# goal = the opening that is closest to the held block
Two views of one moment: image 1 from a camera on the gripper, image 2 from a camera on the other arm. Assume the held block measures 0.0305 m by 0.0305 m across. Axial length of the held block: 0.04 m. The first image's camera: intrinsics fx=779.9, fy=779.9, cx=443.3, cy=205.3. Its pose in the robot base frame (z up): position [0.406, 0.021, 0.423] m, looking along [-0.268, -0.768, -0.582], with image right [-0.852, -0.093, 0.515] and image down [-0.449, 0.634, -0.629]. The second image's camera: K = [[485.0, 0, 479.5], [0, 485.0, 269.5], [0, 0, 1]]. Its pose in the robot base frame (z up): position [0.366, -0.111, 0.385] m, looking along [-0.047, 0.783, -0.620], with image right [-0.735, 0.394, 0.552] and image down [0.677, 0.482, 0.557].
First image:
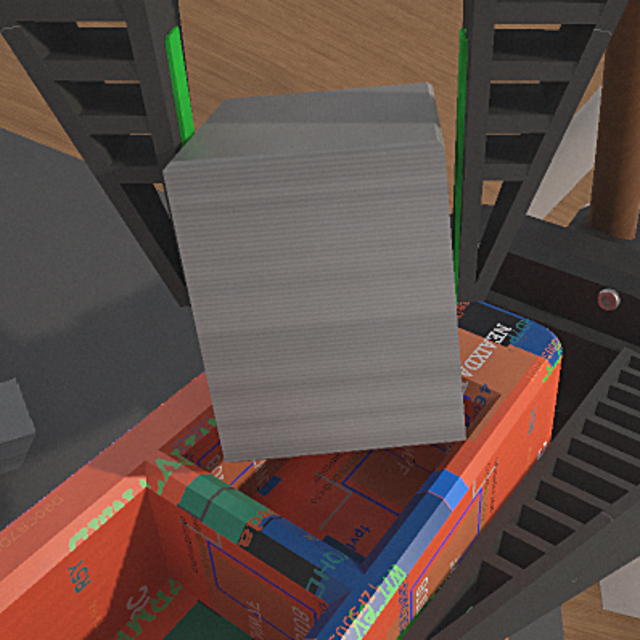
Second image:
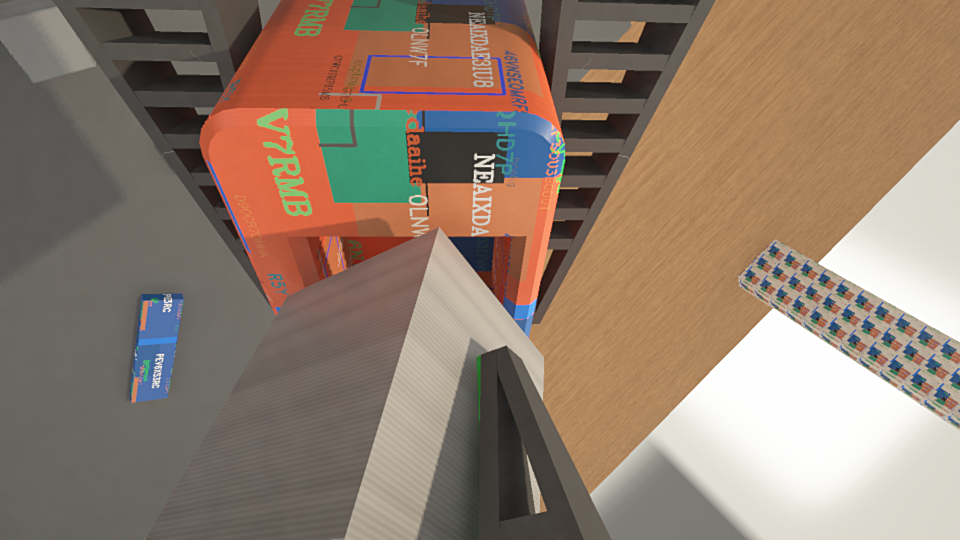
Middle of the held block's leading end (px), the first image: [352, 386]
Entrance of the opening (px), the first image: [338, 420]
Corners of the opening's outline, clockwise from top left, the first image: [179, 446], [321, 324], [484, 397], [360, 554]
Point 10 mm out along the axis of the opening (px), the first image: [334, 369]
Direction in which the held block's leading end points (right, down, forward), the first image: [0.07, 0.93, 0.37]
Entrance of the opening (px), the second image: [415, 308]
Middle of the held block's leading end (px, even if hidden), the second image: [418, 323]
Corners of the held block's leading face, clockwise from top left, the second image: [295, 294], [438, 229], [538, 352], [404, 390]
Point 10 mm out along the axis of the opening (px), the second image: [412, 358]
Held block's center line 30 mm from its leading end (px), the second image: [365, 512]
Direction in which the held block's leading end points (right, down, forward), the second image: [0.12, -0.67, 0.73]
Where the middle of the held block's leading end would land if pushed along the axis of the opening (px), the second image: [420, 299]
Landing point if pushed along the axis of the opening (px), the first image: [354, 411]

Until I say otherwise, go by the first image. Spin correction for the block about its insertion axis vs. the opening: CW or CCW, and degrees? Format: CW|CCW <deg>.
CW 35

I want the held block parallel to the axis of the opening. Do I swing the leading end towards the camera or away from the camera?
Away

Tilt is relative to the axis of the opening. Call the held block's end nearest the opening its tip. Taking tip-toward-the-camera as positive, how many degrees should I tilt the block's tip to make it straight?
-10 degrees

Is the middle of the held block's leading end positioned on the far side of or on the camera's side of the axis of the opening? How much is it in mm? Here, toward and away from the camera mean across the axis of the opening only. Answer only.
Far side, 1 mm

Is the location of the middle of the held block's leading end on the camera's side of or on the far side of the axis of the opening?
Far side

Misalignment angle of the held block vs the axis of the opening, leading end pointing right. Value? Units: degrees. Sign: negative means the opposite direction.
4

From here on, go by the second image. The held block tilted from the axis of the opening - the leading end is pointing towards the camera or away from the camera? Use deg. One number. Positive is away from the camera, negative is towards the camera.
5
